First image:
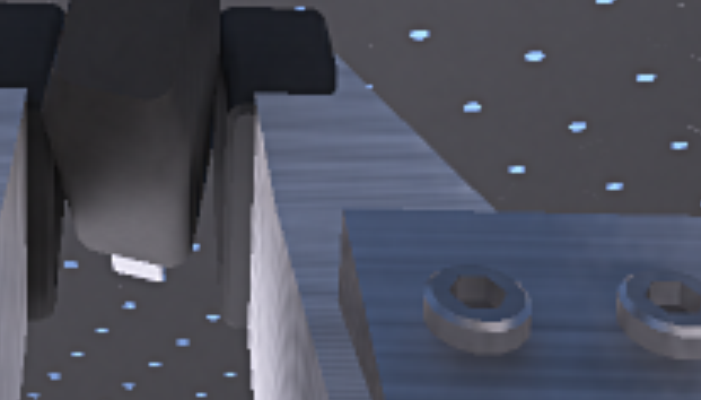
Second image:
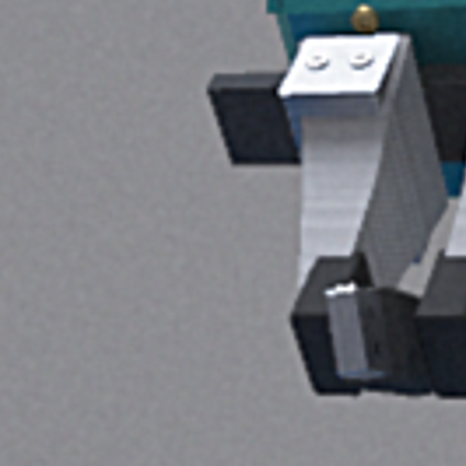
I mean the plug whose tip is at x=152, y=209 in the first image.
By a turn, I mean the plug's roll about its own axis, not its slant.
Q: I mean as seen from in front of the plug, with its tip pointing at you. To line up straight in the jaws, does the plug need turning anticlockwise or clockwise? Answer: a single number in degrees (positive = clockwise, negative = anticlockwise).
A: 12.0

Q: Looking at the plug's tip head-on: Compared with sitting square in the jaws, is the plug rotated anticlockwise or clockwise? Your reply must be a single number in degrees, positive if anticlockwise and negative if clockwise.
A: 12.0

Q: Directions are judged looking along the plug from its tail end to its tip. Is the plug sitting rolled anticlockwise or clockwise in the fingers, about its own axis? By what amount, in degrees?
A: Clockwise, 12.0°
